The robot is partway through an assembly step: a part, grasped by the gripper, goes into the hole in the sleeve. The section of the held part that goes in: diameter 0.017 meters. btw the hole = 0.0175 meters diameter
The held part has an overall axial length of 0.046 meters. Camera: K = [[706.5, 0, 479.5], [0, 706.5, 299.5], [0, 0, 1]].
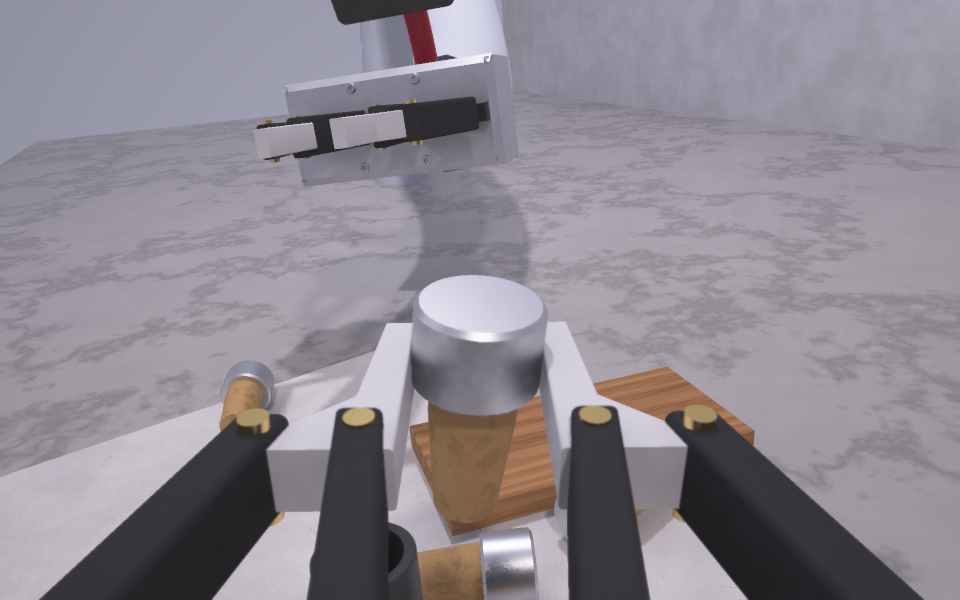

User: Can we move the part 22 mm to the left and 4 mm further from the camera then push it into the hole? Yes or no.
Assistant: No. Tilt the part's tail end 7 degrees to the left and 7 degrees further from the camera, pivoting on its bottom. Then make that move, and guide it straight in.

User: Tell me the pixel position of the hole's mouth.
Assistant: [363, 554]

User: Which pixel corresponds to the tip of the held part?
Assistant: [465, 499]

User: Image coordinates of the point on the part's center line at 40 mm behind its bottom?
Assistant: [478, 329]

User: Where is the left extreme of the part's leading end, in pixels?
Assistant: [433, 501]

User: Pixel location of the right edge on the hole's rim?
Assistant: [403, 547]

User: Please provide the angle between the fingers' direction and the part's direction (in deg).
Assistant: 87 degrees

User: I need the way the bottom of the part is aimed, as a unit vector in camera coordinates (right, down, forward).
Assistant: [-0.07, 0.89, 0.46]

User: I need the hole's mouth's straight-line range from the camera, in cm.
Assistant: 16.2 cm

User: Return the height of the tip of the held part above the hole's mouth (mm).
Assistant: 13 mm

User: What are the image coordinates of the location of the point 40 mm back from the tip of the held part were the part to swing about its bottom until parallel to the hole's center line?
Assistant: [448, 319]

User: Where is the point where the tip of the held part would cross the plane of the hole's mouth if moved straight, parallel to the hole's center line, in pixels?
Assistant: [469, 549]
